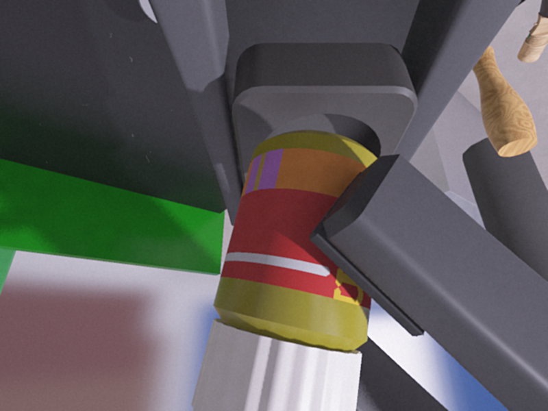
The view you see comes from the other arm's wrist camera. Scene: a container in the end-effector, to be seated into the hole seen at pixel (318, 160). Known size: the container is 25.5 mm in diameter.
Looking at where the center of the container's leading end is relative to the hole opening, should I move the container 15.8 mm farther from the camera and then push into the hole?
Not yet. Tilt the container's tail end 14° right and 9° closer to the camera, pivoting on its leading end. Then make that move, and slide it straight in.

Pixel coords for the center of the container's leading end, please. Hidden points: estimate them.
(317, 161)

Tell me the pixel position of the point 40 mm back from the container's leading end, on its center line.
(276, 385)

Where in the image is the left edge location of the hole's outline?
(259, 167)

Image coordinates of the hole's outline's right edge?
(380, 153)

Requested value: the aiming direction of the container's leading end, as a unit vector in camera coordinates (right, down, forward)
[0.21, -0.93, 0.31]

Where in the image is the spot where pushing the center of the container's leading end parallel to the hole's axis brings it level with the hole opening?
(312, 115)
